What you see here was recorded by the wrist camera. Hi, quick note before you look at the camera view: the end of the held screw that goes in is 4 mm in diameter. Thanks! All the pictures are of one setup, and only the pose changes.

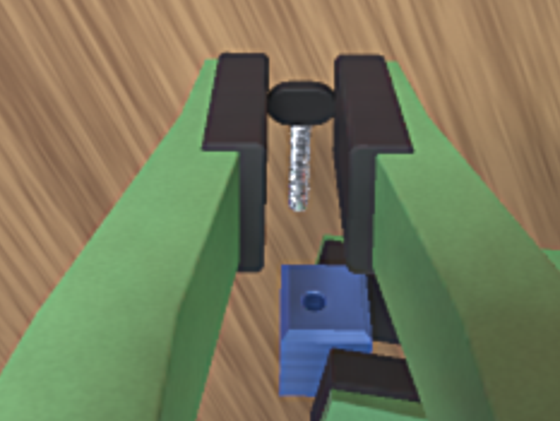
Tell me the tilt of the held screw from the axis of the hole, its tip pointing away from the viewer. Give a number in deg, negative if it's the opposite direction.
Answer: 6
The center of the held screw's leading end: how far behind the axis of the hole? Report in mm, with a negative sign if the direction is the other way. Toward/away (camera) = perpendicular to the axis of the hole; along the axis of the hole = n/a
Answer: -0.8
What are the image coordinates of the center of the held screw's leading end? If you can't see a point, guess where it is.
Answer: (298, 204)
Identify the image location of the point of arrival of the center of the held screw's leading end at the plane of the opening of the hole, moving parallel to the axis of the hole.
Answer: (294, 302)

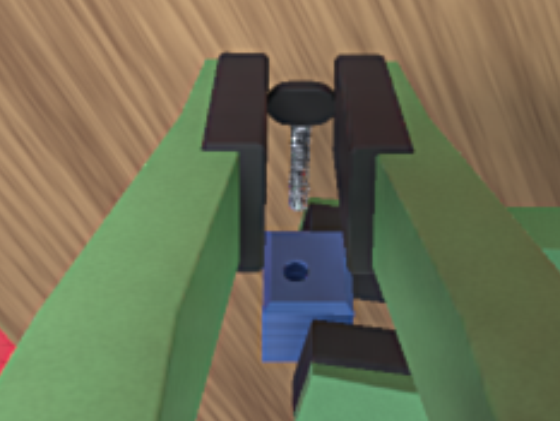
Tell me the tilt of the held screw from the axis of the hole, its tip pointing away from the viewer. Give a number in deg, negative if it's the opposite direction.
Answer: 0
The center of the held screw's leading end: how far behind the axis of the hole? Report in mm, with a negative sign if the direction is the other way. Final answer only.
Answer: 0.0
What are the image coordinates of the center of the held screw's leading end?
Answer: (298, 204)
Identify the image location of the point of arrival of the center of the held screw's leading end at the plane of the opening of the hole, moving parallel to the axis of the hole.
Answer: (295, 270)

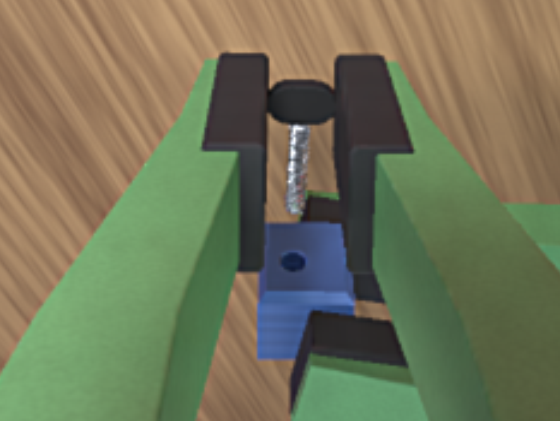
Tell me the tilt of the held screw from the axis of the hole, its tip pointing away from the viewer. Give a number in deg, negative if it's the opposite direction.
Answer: 1
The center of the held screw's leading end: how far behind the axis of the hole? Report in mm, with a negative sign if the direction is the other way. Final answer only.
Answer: 4.4
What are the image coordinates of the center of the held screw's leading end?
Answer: (294, 207)
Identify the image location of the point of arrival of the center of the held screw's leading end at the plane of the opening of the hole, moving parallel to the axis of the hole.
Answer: (293, 243)

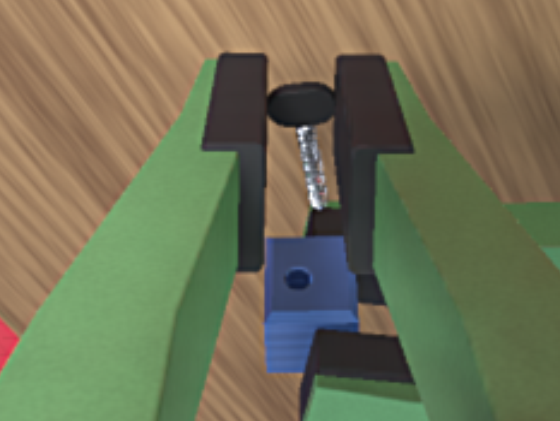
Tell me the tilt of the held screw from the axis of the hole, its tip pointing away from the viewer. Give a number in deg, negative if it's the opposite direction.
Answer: 1
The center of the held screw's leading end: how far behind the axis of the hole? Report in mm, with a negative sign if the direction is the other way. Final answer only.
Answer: 6.8
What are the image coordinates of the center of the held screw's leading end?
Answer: (319, 200)
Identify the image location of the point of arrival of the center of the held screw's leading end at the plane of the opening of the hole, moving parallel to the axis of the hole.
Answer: (319, 250)

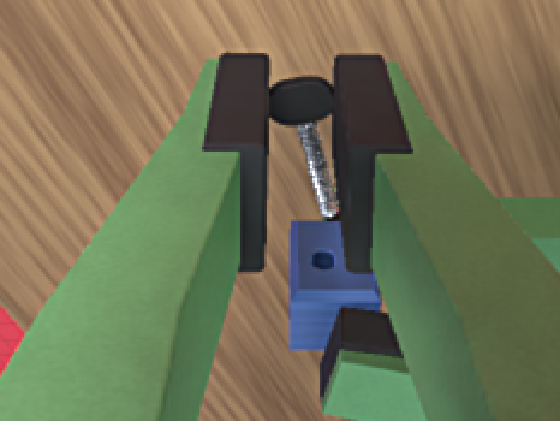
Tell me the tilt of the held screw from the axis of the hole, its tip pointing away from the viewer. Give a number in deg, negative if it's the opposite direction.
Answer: -5
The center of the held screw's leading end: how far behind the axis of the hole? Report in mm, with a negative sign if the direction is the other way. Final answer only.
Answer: -4.7
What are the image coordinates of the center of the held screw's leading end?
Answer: (329, 209)
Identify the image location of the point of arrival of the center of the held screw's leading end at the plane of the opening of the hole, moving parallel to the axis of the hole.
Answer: (325, 277)

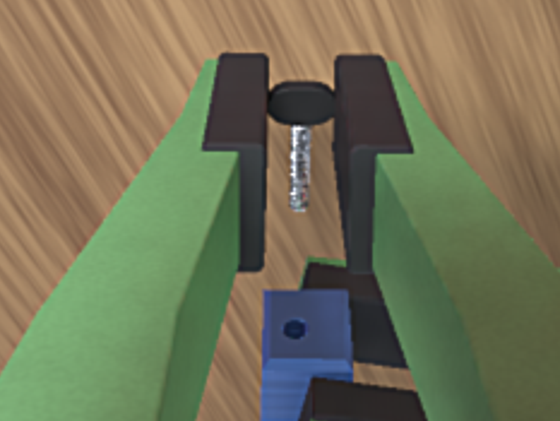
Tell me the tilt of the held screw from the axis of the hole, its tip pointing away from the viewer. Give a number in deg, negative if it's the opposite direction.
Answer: 5
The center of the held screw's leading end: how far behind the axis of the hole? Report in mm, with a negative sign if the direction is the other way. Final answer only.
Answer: 3.5
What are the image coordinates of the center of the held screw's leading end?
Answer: (298, 204)
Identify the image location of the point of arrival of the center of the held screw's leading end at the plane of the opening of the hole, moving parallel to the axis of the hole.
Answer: (295, 314)

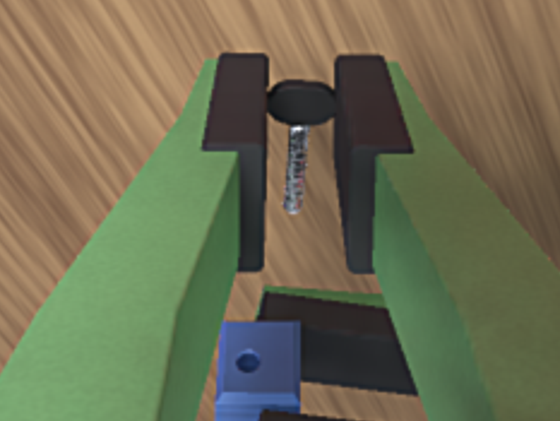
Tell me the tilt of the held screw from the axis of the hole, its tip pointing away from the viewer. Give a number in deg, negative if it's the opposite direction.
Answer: 0
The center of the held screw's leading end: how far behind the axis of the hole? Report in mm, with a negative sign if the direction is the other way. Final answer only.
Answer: -0.7
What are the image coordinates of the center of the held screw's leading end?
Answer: (292, 205)
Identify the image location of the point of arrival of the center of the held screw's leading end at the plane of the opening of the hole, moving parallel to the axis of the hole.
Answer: (288, 364)

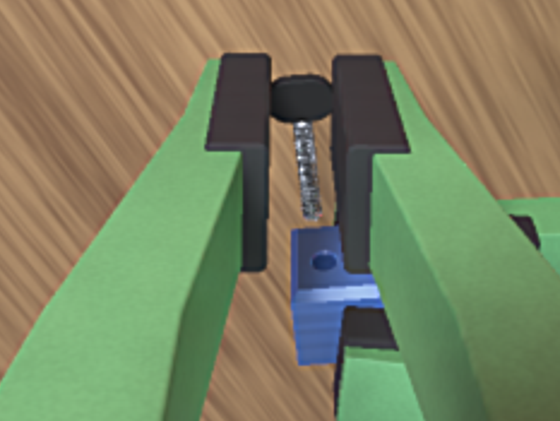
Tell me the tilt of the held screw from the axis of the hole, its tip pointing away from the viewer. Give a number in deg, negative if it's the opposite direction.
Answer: 0
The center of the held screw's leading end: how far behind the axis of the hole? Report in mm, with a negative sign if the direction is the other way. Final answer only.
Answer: 0.9
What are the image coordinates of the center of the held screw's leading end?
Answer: (312, 214)
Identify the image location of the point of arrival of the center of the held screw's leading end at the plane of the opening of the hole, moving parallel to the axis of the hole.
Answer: (317, 258)
